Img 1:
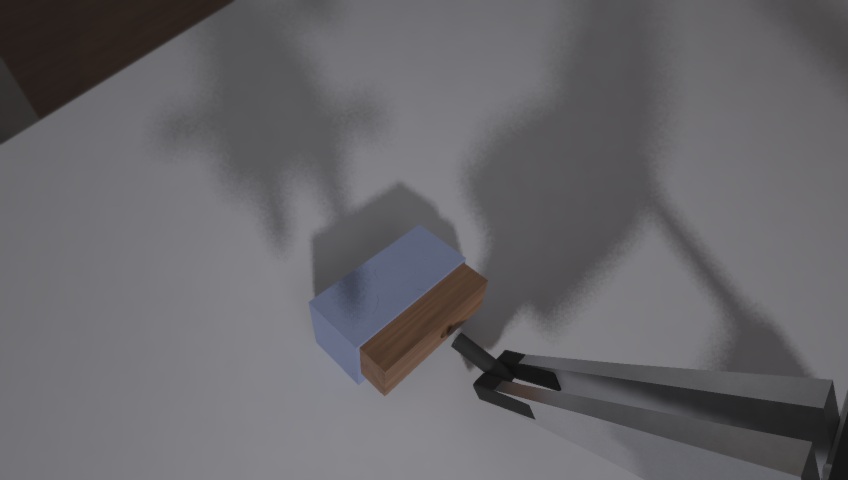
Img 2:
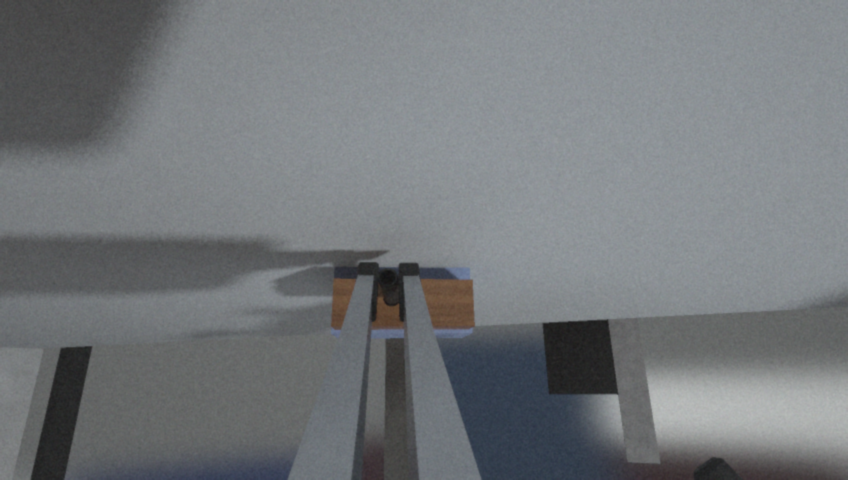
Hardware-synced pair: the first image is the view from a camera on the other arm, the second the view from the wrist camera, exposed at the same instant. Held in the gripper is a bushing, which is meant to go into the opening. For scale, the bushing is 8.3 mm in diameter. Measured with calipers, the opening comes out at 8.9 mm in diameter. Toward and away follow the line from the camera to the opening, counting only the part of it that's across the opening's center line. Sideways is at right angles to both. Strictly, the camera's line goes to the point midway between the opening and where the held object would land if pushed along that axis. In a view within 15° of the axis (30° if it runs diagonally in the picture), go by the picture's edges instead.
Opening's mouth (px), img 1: (446, 330)
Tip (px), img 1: (456, 339)
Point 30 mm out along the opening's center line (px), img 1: (495, 371)
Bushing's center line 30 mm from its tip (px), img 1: (508, 380)
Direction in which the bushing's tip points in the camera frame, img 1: [-0.77, -0.55, 0.34]
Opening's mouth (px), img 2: (391, 297)
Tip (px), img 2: (392, 295)
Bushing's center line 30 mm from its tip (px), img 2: (387, 278)
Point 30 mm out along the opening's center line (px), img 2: (392, 286)
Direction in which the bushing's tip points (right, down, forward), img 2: [-0.01, 0.36, 0.93]
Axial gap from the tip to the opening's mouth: 6.5 mm
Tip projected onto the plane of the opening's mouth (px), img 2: (392, 297)
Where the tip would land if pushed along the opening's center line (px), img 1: (446, 331)
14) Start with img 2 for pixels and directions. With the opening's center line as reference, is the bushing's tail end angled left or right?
Left
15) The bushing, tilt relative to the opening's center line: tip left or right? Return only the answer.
Right
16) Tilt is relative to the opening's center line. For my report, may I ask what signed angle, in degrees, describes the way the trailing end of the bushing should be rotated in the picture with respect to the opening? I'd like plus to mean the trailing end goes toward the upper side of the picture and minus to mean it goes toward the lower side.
-3.9°
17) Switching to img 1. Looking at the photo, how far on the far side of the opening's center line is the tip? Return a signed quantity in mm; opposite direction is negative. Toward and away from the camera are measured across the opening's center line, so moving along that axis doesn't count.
-0.1
